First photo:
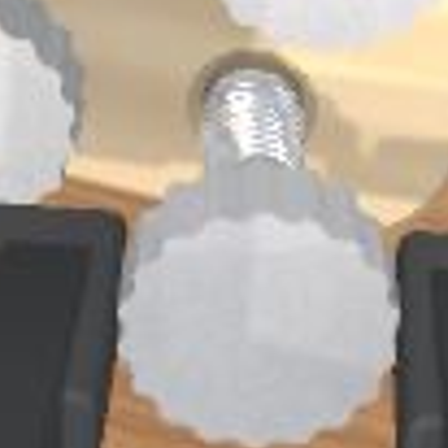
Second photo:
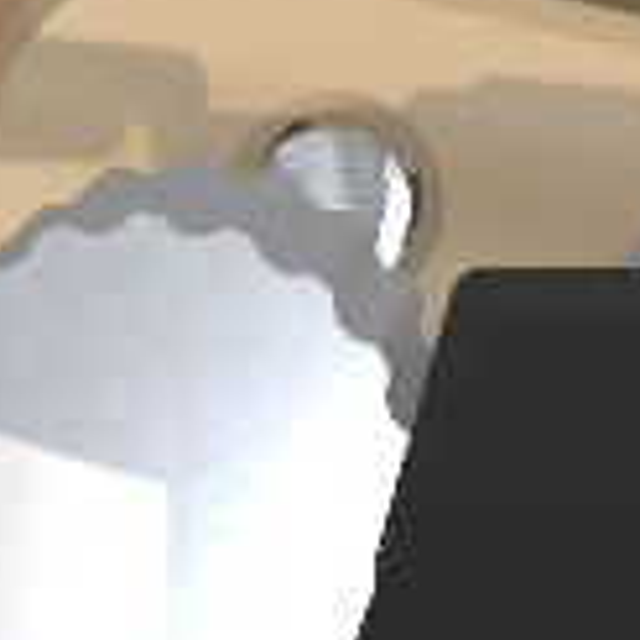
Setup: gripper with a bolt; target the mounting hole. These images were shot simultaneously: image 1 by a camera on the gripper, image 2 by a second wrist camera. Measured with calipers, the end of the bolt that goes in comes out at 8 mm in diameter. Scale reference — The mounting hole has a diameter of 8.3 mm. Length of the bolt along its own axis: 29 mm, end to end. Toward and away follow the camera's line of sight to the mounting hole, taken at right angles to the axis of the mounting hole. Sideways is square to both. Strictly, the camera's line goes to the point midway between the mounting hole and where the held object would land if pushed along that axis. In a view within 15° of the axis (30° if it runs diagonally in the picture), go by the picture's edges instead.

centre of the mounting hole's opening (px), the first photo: (252, 108)
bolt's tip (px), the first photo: (252, 109)
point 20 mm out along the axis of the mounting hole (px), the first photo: (241, 249)
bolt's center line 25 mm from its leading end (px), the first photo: (257, 294)
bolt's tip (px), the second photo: (332, 205)
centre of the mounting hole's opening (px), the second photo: (333, 202)
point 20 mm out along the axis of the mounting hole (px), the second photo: (248, 376)
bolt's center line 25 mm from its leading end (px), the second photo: (181, 437)
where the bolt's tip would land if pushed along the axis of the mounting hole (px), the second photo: (333, 203)
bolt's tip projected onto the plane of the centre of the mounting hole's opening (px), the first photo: (252, 107)
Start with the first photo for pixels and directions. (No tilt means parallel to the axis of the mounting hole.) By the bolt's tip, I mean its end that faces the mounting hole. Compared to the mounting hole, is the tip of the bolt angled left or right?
Left.
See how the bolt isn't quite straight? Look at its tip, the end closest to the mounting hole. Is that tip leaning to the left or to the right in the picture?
Left
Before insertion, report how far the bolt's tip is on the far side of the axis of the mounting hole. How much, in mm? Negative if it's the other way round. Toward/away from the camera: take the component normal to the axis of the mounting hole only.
0
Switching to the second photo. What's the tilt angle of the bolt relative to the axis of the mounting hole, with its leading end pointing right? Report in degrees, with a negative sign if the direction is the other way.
2.8
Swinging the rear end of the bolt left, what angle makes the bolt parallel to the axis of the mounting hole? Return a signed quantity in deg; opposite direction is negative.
-2.8
